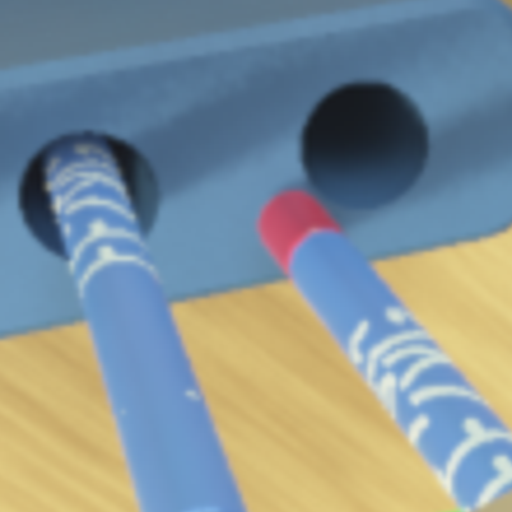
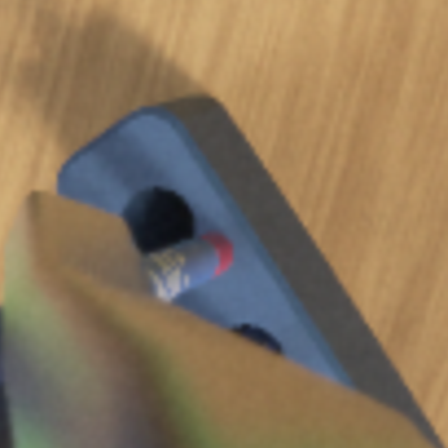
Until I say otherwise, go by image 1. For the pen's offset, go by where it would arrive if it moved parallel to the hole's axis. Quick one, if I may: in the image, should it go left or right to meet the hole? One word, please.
right
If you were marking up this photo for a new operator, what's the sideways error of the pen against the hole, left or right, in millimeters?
Left, 8.9 mm
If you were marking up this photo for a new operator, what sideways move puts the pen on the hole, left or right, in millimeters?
Right, 8.9 mm
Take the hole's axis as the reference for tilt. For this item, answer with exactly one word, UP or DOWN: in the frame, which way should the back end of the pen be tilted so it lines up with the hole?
UP
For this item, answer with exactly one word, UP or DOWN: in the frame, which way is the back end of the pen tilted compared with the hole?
DOWN
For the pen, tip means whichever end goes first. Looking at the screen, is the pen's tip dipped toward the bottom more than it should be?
No
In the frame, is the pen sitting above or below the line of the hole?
Below
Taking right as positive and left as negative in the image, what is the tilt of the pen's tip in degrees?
-5°
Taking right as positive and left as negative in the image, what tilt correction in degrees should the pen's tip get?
5°
